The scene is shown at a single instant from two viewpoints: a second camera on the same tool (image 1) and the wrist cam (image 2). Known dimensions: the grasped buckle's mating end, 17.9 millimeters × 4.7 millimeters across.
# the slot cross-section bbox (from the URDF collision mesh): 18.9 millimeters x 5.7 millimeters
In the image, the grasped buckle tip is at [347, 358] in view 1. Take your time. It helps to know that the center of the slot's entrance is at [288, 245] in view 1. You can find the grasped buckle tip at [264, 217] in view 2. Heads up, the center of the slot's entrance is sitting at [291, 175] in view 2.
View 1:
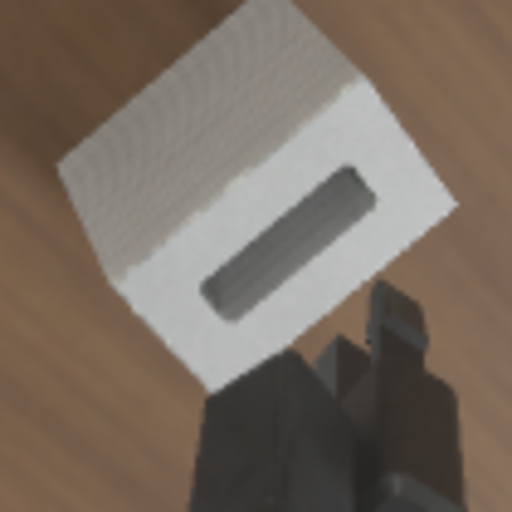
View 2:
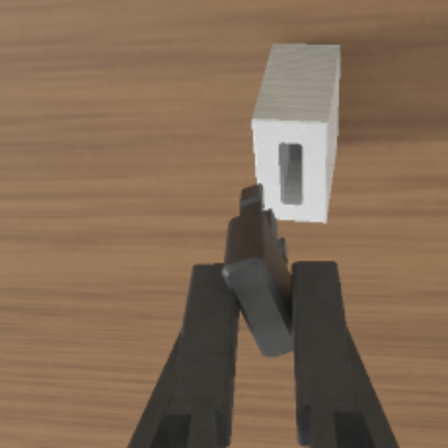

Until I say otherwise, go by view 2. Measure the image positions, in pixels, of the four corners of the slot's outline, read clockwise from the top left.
[277, 142], [302, 143], [303, 205], [280, 204]
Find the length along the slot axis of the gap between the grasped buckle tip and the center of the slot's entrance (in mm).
16.6 mm
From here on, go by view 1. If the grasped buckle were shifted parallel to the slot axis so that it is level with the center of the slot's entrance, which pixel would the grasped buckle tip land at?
[297, 283]
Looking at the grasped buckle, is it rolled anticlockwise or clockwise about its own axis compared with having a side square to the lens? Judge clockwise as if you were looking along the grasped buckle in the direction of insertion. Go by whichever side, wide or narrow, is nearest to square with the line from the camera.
Clockwise
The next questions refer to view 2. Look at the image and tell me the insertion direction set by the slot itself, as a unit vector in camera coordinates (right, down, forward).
[0.16, -0.76, 0.63]
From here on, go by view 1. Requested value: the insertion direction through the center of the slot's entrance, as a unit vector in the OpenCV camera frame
[-0.29, -0.52, 0.80]
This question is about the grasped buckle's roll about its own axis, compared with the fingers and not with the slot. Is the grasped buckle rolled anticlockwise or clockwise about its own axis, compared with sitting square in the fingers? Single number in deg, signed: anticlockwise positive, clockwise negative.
19
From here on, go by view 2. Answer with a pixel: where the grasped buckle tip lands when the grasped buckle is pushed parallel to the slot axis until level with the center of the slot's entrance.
[275, 168]
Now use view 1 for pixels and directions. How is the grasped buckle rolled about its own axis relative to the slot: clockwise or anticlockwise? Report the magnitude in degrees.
Anticlockwise, 19°
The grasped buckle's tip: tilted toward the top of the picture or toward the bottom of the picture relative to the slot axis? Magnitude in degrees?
Up, 2°
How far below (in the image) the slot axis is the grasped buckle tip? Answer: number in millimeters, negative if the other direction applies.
4.0
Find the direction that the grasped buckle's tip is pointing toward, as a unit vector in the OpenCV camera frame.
[0.01, -0.57, 0.82]
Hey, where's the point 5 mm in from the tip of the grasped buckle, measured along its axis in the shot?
[347, 386]
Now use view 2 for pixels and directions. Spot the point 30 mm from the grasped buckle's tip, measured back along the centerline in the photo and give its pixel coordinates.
[263, 293]
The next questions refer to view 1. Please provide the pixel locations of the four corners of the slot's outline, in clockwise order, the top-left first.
[194, 288], [348, 159], [381, 202], [229, 328]
